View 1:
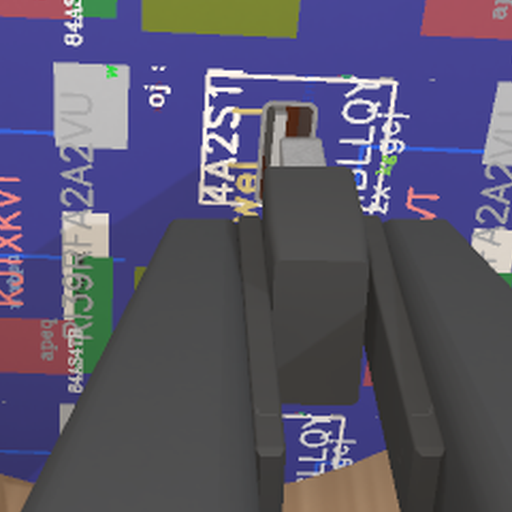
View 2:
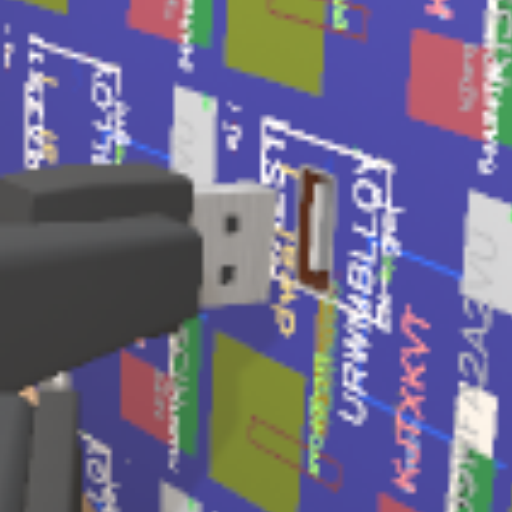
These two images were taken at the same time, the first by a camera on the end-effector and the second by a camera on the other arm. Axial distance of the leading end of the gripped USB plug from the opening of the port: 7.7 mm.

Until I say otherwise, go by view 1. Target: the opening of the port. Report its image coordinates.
[285, 155]
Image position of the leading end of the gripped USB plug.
[298, 187]
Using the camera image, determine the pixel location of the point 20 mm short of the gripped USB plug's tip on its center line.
[310, 276]
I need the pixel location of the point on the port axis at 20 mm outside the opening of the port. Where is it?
[299, 249]
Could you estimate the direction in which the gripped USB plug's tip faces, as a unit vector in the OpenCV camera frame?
[0.03, -0.43, 0.90]
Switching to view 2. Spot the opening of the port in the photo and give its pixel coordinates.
[314, 231]
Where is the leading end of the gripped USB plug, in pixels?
[262, 241]
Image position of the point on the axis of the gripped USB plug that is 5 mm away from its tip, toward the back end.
[222, 244]
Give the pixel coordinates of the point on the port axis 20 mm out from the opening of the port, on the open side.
[160, 259]
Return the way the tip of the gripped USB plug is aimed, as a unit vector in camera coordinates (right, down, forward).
[0.84, -0.08, 0.54]
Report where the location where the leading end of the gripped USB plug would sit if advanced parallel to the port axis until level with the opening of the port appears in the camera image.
[319, 230]
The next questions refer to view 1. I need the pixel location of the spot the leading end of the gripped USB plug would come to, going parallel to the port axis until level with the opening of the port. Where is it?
[292, 153]
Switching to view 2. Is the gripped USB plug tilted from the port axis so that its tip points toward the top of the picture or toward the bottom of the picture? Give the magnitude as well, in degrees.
5.5° down
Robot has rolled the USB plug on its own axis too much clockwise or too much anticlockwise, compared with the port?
anticlockwise
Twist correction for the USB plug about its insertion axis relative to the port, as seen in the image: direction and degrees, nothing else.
clockwise 2.7°
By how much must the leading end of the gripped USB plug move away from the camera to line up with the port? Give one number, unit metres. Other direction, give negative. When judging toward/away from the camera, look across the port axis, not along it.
0.0009
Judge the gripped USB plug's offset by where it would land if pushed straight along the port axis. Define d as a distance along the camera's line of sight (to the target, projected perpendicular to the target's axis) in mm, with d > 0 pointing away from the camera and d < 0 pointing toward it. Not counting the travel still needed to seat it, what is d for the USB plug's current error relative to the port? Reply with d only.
-0.9
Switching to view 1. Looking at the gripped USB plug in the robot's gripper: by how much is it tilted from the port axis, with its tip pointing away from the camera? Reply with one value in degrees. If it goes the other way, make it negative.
5.4
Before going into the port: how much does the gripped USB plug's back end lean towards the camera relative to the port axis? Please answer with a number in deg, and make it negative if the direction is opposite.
5.4
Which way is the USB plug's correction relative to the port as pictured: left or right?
Left
